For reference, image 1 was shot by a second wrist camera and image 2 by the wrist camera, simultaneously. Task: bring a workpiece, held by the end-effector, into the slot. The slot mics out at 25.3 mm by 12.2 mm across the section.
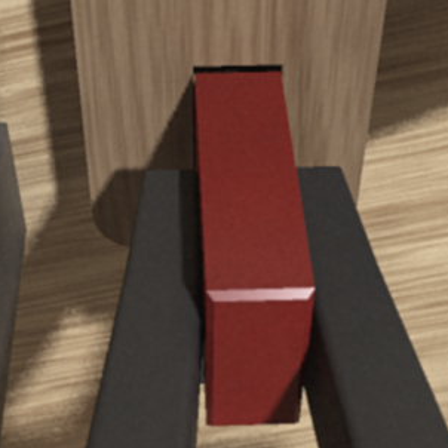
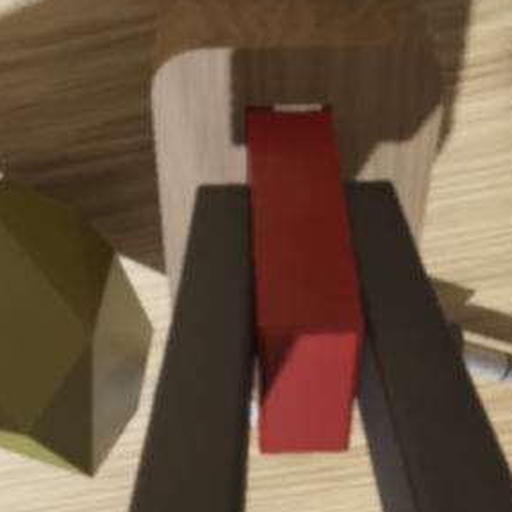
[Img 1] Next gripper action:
It's lined up and straight, so slide it straight in.
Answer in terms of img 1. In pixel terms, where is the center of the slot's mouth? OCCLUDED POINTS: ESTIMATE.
(235, 137)
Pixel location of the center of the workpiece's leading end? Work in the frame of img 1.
(235, 139)
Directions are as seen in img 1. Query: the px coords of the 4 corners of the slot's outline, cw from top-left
(192, 66), (283, 64), (273, 200), (193, 202)
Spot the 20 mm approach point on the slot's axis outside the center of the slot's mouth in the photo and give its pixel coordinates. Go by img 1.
(245, 237)
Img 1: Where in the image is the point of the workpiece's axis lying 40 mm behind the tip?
(256, 363)
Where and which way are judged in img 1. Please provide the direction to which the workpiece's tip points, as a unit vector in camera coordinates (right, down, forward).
[-0.04, -0.68, 0.73]
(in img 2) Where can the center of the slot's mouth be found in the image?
(287, 174)
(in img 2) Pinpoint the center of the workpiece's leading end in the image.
(287, 173)
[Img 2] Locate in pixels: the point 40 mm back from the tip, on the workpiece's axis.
(307, 395)
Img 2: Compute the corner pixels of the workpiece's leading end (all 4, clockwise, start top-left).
(253, 111), (325, 110), (317, 228), (253, 230)
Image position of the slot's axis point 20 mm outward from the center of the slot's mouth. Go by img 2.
(296, 272)
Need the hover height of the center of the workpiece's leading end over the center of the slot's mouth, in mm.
0.2 mm
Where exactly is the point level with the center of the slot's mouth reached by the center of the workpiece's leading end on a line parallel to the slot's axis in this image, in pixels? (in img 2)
(287, 172)
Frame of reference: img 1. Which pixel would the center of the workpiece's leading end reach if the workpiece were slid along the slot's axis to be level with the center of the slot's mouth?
(235, 139)
